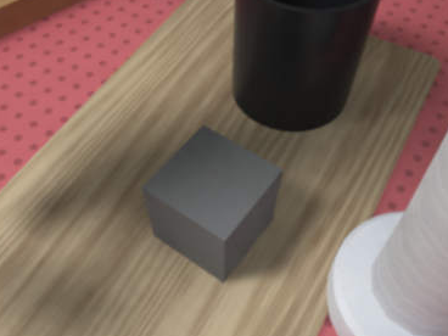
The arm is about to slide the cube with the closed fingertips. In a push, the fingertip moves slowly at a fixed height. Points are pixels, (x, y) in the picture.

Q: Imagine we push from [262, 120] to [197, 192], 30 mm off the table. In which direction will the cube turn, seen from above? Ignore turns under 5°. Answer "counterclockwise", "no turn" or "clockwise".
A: counterclockwise
